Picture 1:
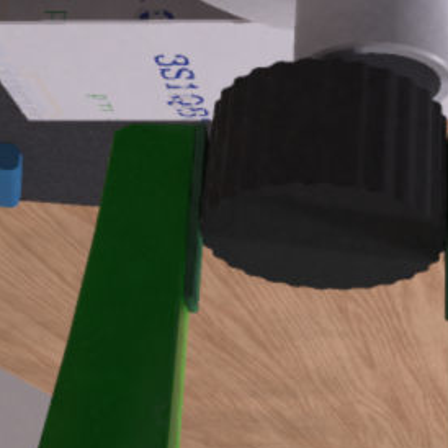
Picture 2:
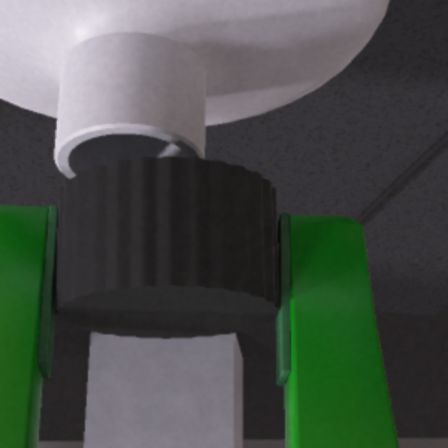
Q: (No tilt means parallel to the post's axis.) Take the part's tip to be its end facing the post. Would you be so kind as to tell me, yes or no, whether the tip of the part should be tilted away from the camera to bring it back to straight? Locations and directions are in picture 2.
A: Yes
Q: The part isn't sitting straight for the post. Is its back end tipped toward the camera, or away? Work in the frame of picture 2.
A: Away
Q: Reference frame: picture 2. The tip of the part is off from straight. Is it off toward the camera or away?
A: toward
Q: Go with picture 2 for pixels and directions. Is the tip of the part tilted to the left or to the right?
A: The tip is tilted to the left.
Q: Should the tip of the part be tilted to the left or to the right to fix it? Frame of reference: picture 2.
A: The tip should be tilted to the right.
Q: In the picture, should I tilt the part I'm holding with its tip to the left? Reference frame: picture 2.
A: No
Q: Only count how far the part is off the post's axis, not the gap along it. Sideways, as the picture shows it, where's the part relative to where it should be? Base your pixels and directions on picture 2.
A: Too far right
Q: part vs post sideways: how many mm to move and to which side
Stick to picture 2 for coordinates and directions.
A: 3.8 mm, left
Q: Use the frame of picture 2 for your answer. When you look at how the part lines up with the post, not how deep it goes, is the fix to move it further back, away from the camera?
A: Yes
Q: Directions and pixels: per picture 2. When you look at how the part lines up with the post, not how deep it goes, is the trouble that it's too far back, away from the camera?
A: No
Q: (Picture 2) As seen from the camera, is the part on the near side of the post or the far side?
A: near
